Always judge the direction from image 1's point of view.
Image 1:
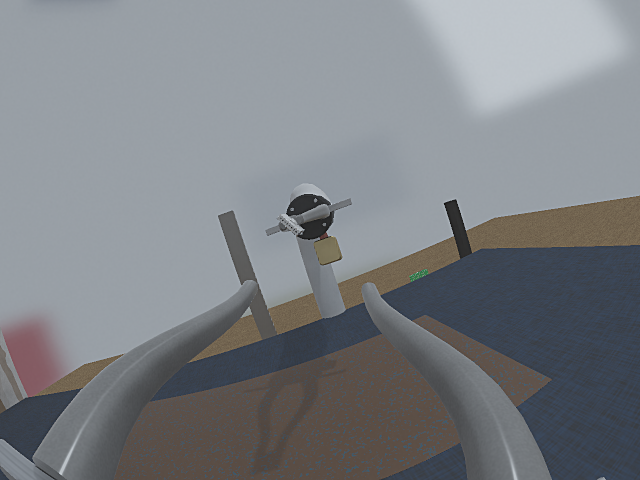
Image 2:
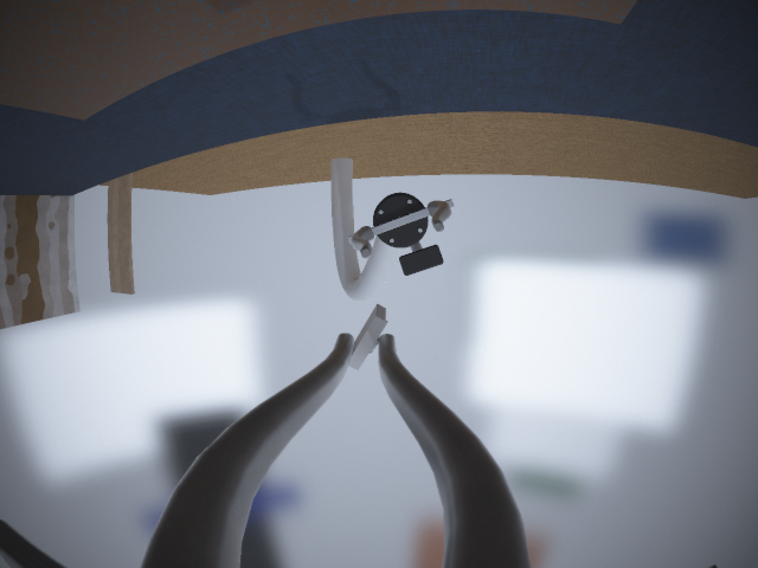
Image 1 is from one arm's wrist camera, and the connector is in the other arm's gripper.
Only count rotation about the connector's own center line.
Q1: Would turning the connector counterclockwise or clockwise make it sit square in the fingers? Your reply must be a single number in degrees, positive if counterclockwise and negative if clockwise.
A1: -29
